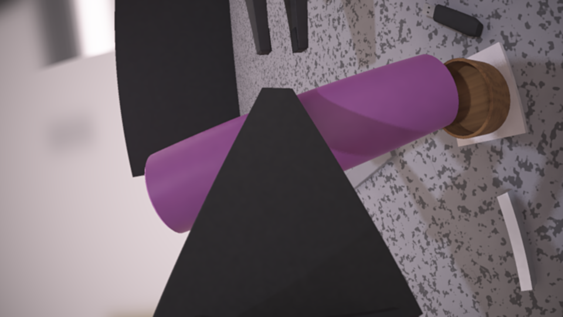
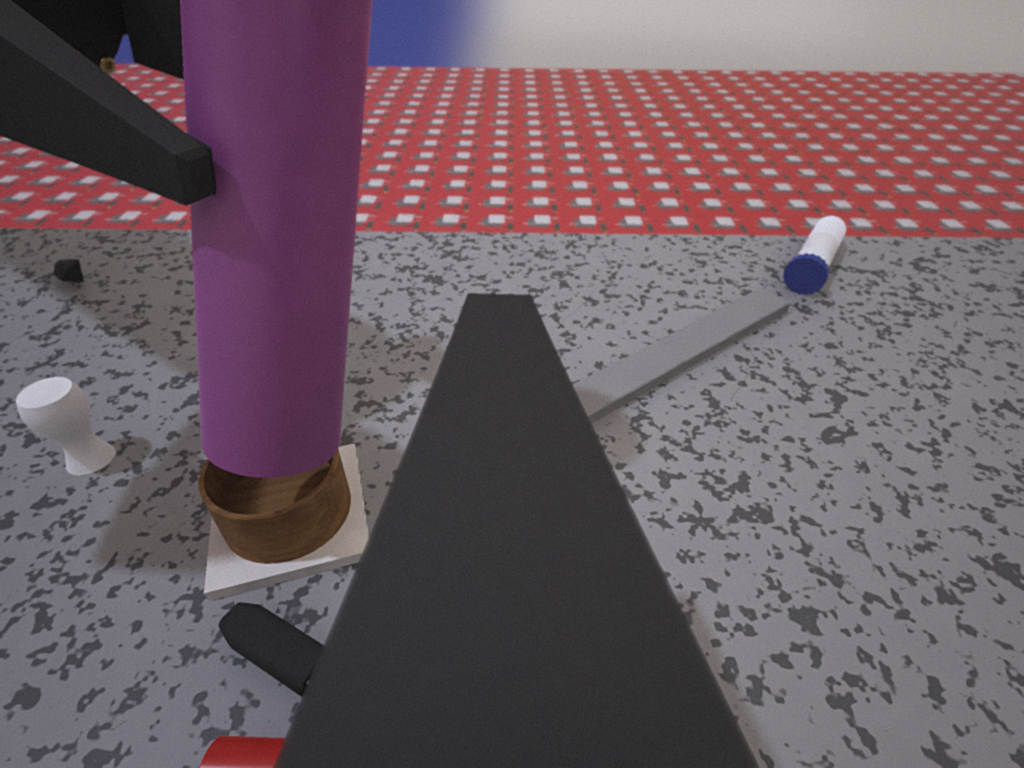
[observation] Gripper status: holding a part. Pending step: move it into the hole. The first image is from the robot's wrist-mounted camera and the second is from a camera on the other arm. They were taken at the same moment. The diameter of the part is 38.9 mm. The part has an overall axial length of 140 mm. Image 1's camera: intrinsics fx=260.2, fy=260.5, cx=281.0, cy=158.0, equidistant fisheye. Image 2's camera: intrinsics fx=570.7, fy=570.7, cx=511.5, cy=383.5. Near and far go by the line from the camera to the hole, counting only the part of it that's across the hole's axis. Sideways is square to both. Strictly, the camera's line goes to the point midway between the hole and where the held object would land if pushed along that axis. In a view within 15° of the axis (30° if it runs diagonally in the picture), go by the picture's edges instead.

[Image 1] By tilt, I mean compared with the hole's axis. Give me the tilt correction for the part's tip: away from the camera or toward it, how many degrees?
Away from the camera, 11°
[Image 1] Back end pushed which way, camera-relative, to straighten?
Toward the camera.
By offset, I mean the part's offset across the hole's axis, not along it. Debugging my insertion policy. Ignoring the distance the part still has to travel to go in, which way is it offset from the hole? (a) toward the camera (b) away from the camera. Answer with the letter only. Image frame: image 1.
b
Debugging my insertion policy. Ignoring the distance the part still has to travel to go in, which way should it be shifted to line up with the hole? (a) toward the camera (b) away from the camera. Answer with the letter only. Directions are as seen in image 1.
a
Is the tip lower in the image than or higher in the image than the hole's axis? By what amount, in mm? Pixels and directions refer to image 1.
higher, 4.2 mm
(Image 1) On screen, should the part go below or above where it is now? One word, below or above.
below
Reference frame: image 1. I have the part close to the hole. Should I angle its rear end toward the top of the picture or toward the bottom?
Top
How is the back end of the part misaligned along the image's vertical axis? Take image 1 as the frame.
Tilted down
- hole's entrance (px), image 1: [458, 98]
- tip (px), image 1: [432, 90]
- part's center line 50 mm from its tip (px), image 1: [349, 121]
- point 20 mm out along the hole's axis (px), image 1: [437, 99]
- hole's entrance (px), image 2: [270, 463]
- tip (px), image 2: [273, 439]
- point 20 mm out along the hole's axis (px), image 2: [252, 420]
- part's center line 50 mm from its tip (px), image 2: [276, 282]
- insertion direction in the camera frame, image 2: [-0.01, 0.76, 0.65]
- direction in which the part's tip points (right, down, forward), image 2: [-0.19, 0.89, 0.42]
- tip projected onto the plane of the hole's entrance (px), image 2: [286, 473]
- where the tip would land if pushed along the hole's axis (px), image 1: [449, 90]
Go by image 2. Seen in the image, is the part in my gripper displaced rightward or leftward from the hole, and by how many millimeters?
Rightward, 3.6 mm
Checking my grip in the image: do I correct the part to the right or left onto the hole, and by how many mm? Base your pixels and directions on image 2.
Left, 3.6 mm
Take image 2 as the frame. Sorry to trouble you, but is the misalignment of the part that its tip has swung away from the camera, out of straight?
No
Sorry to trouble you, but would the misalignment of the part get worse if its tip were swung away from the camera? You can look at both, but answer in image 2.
No
